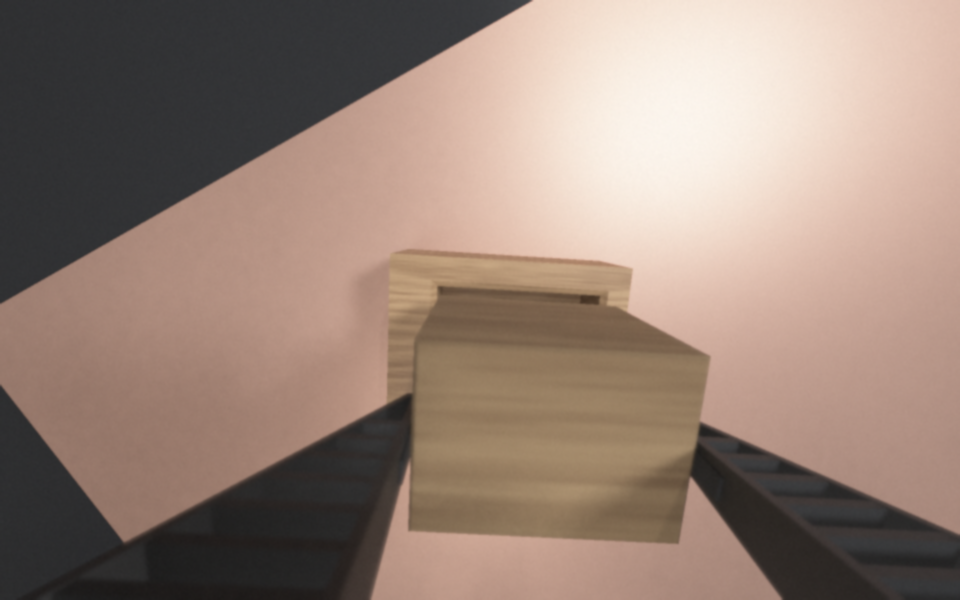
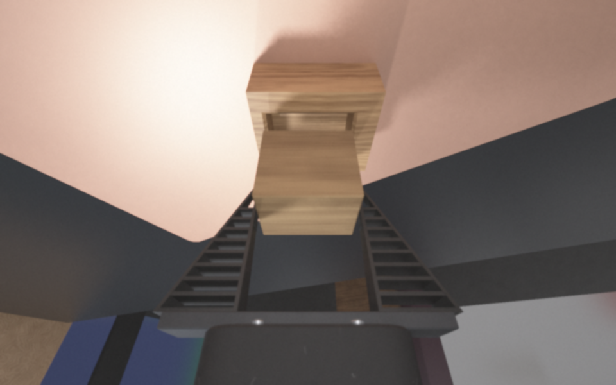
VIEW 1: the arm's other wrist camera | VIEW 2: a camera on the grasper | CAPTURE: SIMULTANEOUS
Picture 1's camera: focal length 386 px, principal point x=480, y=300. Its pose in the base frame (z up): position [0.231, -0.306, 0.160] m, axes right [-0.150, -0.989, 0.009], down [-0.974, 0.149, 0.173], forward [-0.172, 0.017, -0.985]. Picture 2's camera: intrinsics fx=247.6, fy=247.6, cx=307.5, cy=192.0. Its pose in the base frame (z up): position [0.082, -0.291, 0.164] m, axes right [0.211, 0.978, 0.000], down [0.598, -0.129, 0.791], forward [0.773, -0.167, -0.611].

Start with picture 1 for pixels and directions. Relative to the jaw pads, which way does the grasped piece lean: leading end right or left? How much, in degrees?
0°
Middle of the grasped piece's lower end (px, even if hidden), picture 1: x=522, y=361
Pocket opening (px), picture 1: x=514, y=350
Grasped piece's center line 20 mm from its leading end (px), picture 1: x=532, y=387
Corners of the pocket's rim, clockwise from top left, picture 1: x=436, y=286, x=602, y=296, x=588, y=410, x=431, y=401
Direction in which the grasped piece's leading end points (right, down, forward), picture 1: [-0.01, -0.17, 0.98]
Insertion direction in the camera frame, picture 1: [-0.01, -0.17, 0.98]
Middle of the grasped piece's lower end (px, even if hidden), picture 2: x=308, y=153
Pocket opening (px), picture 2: x=309, y=140
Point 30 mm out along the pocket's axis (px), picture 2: x=309, y=174
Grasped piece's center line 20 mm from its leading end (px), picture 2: x=308, y=177
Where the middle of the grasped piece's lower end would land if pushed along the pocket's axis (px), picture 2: x=308, y=141
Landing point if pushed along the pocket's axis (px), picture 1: x=518, y=349
